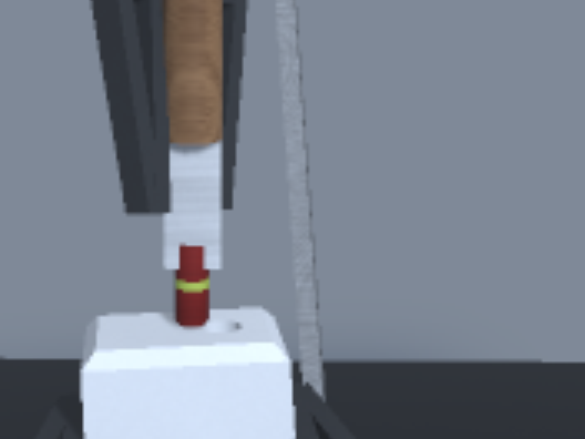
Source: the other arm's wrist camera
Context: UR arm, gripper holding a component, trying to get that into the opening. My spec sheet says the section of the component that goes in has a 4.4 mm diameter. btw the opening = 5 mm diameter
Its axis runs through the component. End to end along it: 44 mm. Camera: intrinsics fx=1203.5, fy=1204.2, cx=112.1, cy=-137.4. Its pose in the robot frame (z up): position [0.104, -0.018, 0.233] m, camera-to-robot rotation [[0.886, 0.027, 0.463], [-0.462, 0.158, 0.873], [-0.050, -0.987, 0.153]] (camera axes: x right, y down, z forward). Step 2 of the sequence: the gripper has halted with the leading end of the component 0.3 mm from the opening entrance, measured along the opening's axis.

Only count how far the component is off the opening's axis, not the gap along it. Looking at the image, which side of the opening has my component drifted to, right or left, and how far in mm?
Left, 4 mm

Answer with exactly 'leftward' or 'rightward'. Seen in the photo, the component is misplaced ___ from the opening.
leftward

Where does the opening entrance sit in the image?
(221, 326)

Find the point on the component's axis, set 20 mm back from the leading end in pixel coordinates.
(191, 165)

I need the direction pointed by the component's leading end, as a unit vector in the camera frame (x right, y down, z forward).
[0.00, 1.00, -0.03]

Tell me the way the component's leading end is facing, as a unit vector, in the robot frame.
[0.01, 0.14, -0.99]

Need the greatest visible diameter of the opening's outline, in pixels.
40

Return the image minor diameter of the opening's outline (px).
12

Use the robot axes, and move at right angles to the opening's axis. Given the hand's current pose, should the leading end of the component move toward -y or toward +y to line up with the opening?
-y

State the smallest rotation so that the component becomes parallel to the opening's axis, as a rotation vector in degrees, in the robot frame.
[-4, -2, 0]

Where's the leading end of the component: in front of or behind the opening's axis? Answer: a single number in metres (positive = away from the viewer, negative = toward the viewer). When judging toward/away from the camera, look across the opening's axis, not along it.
+0.001

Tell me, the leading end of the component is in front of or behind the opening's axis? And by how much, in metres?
0.001 m behind

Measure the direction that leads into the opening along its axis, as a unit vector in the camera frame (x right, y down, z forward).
[0.05, 1.00, -0.07]

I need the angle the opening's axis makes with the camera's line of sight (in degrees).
73

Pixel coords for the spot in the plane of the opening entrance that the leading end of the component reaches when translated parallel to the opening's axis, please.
(191, 324)

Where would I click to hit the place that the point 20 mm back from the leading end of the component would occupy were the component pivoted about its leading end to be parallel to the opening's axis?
(182, 164)

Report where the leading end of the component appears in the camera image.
(191, 322)

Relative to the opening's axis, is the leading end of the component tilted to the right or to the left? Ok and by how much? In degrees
4 degrees left

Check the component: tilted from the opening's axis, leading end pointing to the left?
yes
